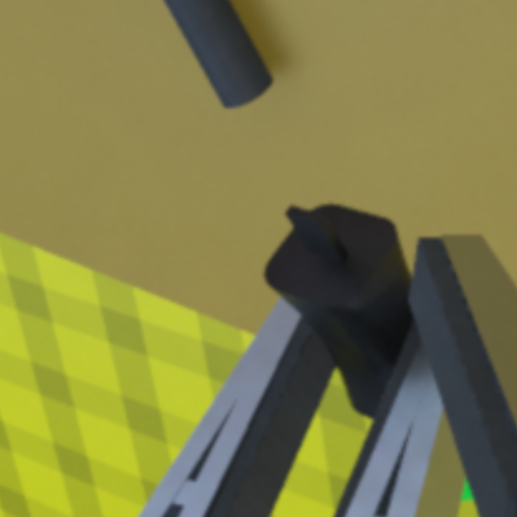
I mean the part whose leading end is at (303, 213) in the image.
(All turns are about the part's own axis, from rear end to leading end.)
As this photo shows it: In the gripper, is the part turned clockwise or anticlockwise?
clockwise

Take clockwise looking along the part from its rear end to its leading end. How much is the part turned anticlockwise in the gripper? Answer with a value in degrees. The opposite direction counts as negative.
13
